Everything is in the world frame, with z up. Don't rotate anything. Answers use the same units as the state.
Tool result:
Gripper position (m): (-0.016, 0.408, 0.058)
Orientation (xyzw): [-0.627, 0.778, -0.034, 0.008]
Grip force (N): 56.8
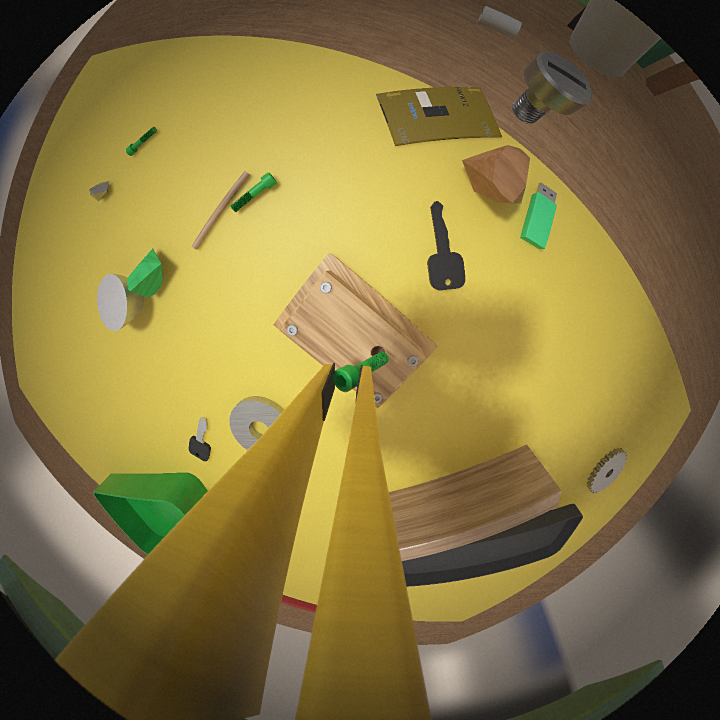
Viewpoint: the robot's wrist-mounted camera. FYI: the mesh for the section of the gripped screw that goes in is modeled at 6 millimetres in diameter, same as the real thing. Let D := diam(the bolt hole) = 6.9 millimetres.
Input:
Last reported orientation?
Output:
[-0.627, 0.778, -0.034, 0.008]
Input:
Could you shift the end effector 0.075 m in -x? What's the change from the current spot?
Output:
(-0.075, 0.000, 0.000)
